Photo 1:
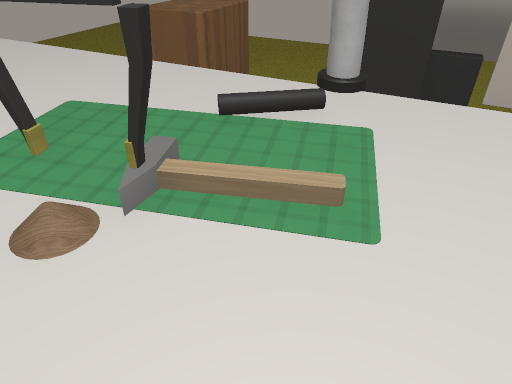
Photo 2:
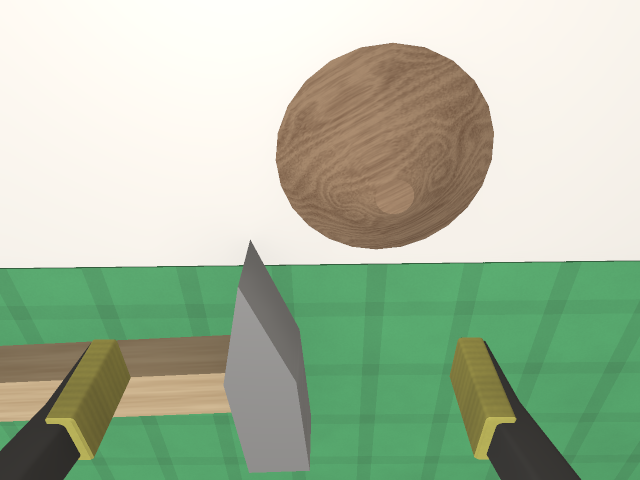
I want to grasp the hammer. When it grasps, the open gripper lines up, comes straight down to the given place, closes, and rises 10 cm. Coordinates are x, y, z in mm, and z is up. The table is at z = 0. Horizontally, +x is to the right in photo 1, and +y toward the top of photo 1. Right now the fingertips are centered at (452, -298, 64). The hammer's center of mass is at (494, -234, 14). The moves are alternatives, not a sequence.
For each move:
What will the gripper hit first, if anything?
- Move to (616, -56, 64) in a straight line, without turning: Nothing
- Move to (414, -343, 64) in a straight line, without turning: Nothing
